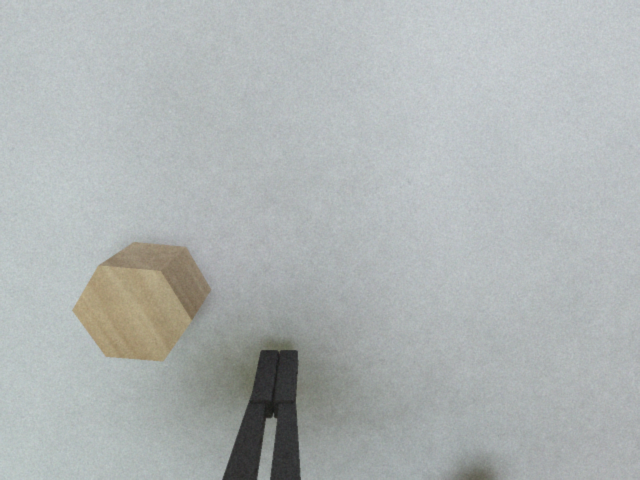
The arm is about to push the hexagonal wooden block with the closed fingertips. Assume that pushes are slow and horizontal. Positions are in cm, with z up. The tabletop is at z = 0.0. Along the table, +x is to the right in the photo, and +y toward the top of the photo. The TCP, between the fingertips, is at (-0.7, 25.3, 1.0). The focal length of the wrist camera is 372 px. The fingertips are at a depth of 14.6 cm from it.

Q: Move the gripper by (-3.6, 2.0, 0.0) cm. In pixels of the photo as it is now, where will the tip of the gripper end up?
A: (181, 312)

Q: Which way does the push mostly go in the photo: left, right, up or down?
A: left

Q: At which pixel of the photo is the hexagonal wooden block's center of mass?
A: (148, 299)

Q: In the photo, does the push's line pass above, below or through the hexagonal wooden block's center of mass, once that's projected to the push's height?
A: Through it

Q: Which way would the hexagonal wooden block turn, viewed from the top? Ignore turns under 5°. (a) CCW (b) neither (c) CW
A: b

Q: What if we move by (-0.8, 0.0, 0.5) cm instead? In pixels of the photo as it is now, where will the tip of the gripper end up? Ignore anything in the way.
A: (257, 364)
